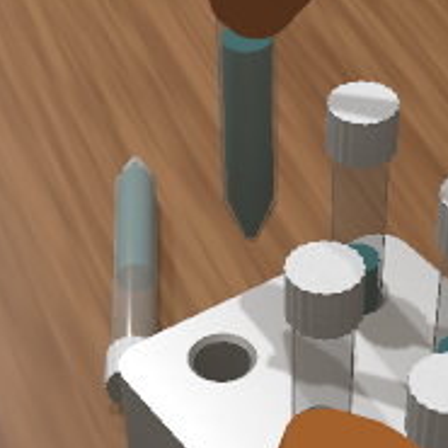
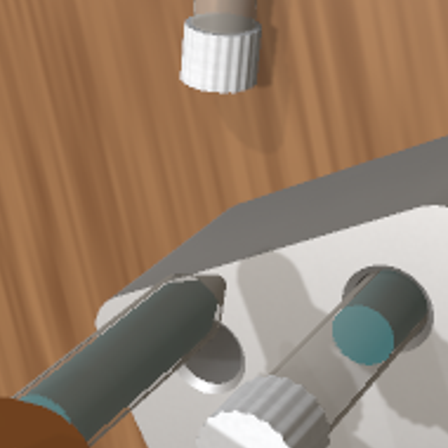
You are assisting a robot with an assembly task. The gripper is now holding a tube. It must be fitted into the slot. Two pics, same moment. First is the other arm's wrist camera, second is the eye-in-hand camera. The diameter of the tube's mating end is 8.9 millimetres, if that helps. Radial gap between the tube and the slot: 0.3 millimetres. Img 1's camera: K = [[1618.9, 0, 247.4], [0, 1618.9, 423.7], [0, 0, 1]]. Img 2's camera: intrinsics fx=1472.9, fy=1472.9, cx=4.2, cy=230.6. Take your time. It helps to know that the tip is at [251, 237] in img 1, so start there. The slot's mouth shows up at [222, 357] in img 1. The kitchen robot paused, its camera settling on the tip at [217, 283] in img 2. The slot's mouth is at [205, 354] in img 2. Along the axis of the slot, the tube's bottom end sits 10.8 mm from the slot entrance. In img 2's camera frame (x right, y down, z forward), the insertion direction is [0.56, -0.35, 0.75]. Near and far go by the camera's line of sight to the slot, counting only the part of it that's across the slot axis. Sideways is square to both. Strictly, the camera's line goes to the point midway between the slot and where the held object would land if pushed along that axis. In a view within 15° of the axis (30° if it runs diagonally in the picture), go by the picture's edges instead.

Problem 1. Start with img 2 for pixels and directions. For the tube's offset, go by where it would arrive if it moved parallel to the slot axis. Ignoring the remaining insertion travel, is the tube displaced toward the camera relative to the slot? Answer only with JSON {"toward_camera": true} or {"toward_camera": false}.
{"toward_camera": true}

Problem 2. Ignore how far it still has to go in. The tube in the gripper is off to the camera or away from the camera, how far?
To the camera, 17.0 mm.
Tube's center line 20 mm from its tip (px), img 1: [248, 139]
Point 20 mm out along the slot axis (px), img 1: [218, 264]
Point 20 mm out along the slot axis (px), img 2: [130, 422]
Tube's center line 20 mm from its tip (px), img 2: [135, 352]
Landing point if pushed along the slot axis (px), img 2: [256, 250]
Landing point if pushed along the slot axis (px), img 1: [252, 286]
